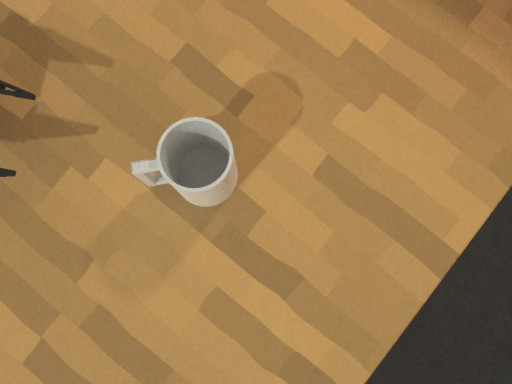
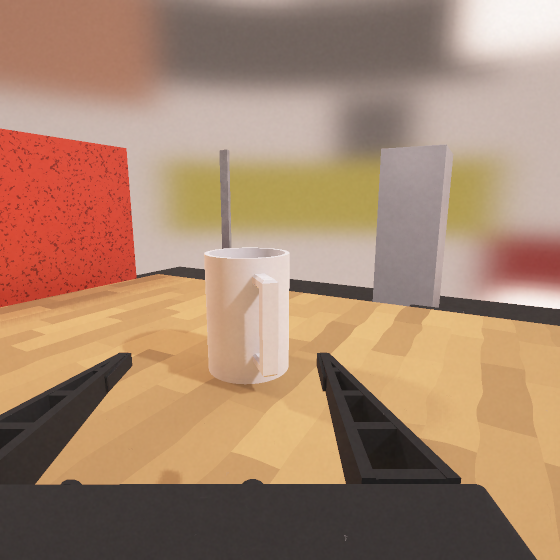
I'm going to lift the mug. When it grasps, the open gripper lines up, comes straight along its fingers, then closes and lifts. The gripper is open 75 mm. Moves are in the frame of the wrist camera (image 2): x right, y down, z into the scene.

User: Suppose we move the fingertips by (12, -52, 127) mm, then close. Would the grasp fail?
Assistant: Yes.
